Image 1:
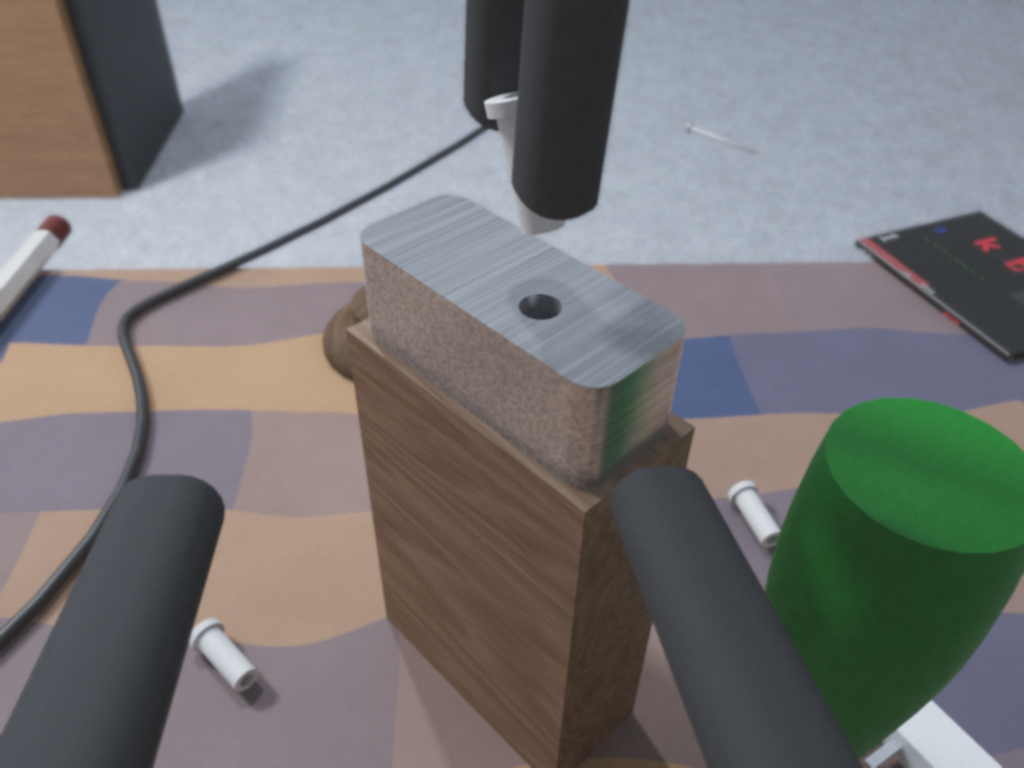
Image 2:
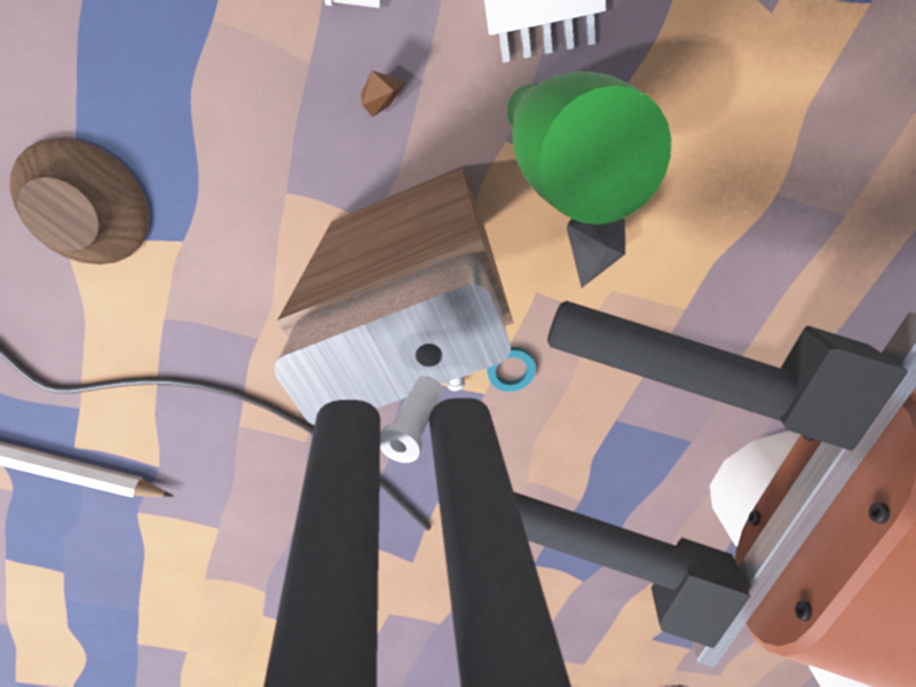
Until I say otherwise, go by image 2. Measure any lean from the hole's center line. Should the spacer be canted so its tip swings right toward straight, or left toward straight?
Left

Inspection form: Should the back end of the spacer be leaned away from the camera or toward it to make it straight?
The back end should be leaned 7° toward the camera.

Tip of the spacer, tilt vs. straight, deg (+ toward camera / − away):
7°
